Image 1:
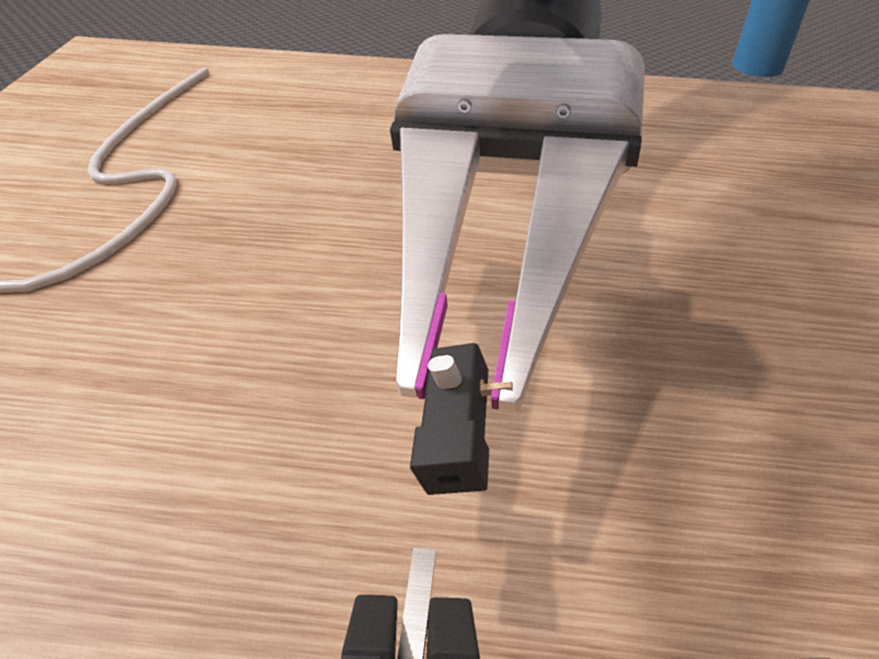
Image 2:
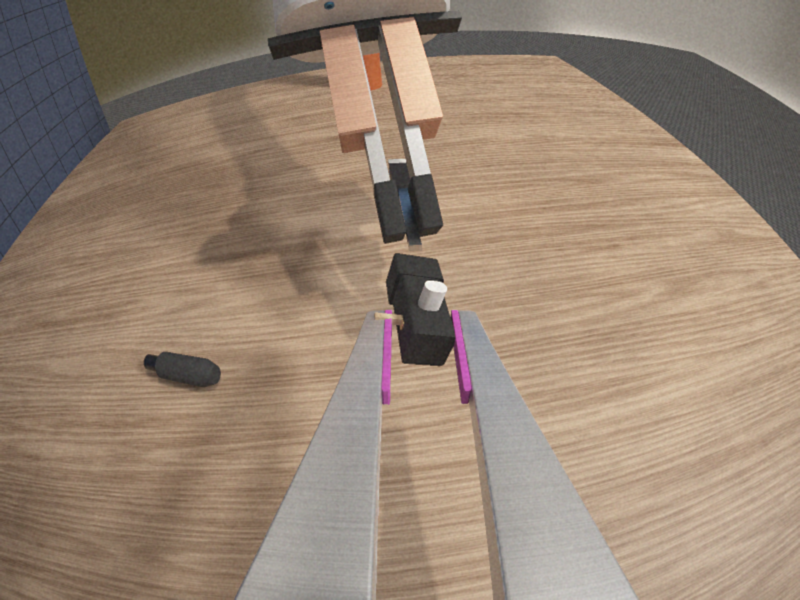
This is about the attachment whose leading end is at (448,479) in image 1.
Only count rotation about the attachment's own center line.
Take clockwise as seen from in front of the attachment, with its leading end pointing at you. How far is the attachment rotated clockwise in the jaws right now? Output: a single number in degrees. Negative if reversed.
-14.7
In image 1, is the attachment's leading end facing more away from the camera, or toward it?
toward
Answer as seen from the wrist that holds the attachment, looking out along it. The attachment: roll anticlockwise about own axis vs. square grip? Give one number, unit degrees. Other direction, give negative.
-14.7
